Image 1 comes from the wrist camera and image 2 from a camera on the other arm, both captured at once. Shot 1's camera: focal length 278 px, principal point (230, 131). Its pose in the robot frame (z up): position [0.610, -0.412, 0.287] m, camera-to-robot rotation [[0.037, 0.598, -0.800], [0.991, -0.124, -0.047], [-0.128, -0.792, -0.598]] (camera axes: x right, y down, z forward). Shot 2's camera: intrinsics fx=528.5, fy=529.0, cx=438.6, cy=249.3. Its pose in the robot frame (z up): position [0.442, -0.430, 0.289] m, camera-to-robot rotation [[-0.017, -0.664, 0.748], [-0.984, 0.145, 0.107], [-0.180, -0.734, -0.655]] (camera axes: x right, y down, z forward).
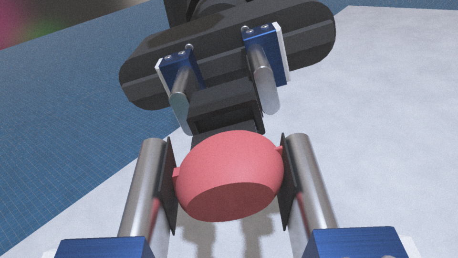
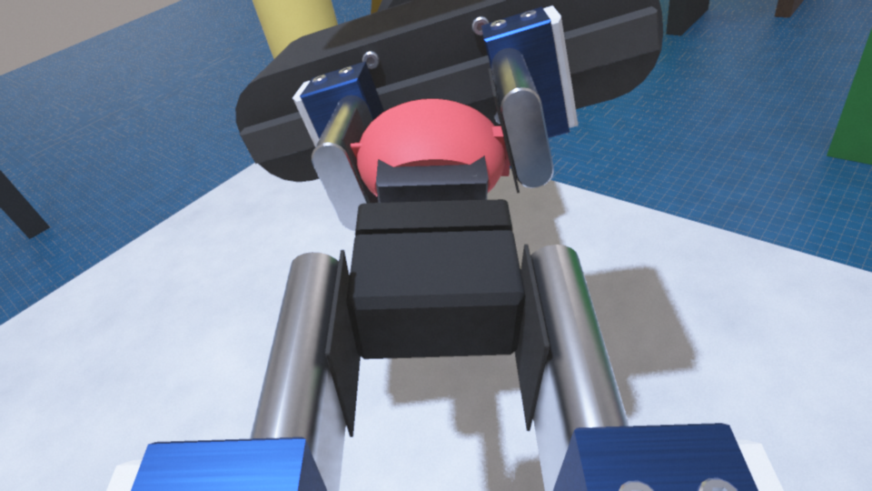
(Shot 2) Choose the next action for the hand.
It's lined up and straight, so slide it straight in.

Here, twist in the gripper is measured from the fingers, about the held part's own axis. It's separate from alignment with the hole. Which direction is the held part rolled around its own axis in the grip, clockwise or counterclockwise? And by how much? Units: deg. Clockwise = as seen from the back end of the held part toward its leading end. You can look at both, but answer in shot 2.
15.8° counterclockwise
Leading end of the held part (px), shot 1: (227, 139)
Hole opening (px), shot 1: (226, 126)
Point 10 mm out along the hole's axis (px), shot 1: (227, 141)
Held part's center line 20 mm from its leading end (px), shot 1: (228, 176)
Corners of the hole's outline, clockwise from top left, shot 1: (193, 122), (251, 106), (258, 130), (203, 145)
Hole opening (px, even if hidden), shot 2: (434, 233)
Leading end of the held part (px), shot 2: (433, 205)
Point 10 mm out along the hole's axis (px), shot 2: (433, 201)
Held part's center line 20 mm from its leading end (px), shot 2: (431, 149)
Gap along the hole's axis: 9 mm
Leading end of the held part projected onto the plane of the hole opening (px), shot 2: (433, 233)
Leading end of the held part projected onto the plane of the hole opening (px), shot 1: (226, 126)

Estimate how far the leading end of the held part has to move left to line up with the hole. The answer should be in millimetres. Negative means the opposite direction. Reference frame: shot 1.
0
